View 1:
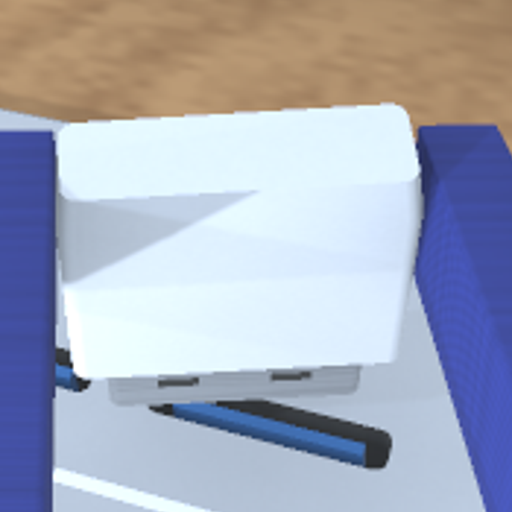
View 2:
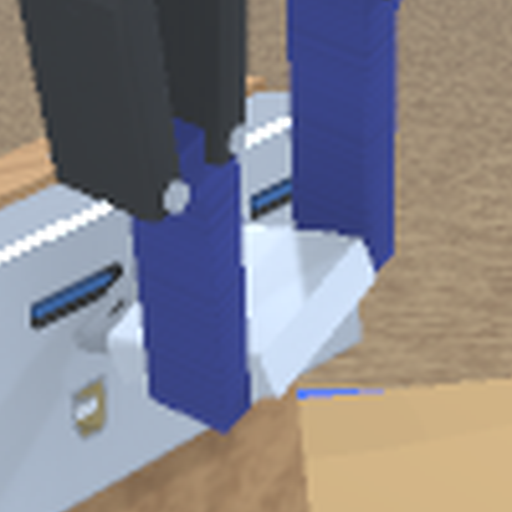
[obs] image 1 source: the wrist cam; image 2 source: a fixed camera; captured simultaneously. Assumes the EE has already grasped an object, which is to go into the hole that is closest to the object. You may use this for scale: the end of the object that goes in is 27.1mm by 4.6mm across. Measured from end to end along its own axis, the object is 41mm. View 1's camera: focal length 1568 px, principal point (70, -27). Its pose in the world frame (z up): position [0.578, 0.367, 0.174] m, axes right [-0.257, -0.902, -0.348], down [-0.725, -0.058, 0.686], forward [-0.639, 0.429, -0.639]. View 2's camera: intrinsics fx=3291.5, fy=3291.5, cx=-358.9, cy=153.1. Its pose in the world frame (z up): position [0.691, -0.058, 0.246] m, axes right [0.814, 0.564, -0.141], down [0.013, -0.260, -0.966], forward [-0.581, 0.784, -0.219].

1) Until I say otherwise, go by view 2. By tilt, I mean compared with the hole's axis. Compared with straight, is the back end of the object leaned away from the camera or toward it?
Toward the camera
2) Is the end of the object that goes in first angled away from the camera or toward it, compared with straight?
away
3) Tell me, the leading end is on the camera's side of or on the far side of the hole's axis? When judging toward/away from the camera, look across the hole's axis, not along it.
Far side
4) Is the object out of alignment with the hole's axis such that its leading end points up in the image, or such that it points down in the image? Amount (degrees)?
1° up
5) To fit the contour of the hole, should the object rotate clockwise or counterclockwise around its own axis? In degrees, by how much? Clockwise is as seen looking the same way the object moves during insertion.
22° clockwise
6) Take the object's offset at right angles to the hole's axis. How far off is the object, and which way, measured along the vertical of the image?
0.9 mm toward the top
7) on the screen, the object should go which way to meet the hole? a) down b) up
a
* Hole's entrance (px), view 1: (266, 421)
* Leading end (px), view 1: (232, 382)
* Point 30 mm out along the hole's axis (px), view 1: (252, 263)
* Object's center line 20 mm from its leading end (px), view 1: (234, 282)
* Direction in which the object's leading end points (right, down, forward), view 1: [0.07, 0.69, 0.72]
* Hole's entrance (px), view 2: (77, 296)
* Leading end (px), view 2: (117, 294)
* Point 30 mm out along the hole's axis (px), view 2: (226, 310)
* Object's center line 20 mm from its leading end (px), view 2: (212, 305)
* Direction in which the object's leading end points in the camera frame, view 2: [-0.68, -0.06, 0.73]
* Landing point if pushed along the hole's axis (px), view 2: (89, 291)
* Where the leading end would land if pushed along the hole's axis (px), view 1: (236, 410)
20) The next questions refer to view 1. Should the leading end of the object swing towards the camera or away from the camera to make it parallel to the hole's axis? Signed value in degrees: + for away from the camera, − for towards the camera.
-2
